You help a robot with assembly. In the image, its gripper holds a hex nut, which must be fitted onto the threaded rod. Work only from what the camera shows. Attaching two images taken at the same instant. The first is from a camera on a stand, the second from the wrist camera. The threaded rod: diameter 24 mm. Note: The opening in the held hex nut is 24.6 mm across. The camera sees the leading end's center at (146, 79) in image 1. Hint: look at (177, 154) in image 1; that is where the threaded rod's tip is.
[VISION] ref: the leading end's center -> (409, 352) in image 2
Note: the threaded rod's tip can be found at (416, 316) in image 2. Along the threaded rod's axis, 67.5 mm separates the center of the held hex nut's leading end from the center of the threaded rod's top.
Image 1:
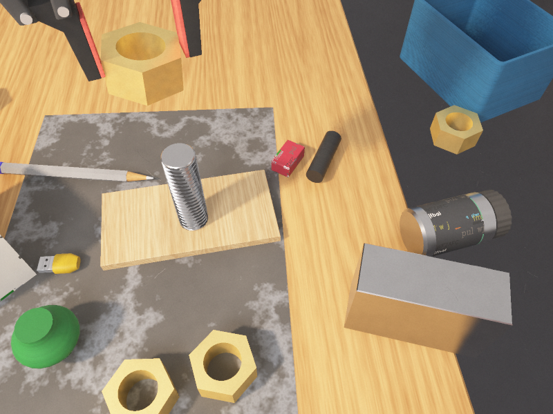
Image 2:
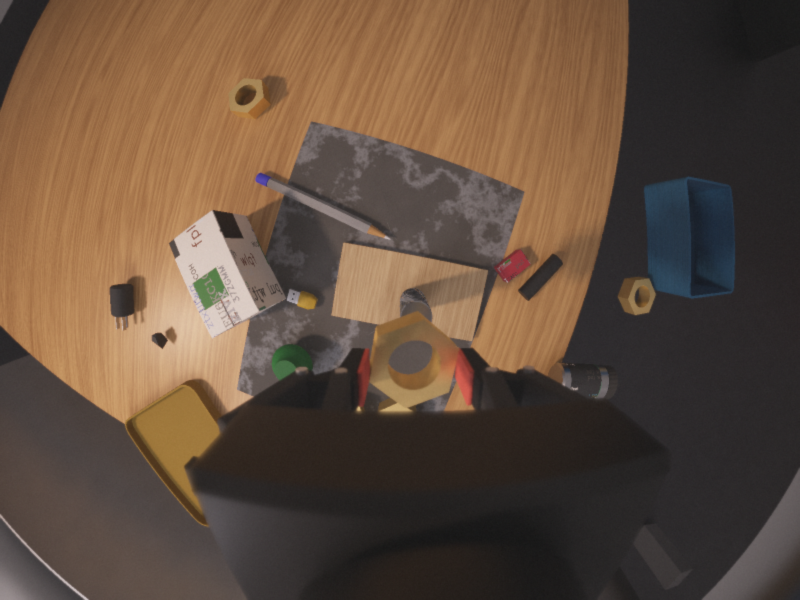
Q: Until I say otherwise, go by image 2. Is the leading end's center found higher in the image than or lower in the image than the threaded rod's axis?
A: lower
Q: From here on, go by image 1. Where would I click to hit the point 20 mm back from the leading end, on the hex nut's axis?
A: (140, 46)
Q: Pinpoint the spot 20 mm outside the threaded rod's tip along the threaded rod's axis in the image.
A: (172, 133)
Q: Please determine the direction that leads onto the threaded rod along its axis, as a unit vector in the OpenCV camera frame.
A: [-0.01, 0.57, 0.82]
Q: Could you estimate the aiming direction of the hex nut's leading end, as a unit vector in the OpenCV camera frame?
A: [-0.10, 0.60, 0.79]
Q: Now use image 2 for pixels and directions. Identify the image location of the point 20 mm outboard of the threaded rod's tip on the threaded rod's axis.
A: (417, 323)
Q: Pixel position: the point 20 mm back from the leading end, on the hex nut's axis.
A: (414, 365)
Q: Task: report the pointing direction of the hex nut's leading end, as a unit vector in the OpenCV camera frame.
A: [-0.10, -0.15, 0.98]
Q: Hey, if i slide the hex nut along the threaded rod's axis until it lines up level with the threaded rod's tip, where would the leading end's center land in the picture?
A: (406, 322)
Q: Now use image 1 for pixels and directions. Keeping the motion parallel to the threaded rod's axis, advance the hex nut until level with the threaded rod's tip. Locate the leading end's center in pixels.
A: (169, 162)
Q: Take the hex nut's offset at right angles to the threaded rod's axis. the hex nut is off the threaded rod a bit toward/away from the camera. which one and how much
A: toward, 5 mm
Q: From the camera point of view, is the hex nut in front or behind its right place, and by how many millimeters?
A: In front, 5 mm
